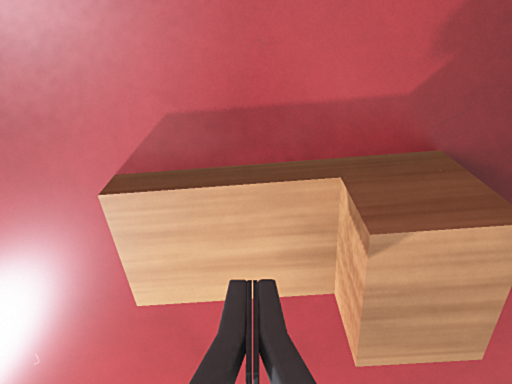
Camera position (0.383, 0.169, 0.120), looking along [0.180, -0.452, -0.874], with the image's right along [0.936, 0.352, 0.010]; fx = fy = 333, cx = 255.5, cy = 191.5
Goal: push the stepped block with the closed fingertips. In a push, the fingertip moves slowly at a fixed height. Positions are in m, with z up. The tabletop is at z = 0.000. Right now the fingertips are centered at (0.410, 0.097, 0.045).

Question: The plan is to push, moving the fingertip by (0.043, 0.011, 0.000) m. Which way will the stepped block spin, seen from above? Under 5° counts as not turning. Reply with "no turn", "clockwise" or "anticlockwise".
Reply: no turn

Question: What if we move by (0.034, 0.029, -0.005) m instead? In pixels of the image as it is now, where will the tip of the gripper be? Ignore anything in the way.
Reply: (390, 241)

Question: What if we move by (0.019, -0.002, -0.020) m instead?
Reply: (297, 268)

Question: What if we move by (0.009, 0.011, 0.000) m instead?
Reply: (292, 273)

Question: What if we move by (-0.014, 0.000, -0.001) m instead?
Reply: (208, 277)

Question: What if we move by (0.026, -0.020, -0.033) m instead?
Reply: (292, 280)

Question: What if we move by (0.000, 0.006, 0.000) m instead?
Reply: (258, 278)

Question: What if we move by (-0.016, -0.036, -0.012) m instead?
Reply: (181, 320)

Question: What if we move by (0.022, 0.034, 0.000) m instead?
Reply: (369, 226)
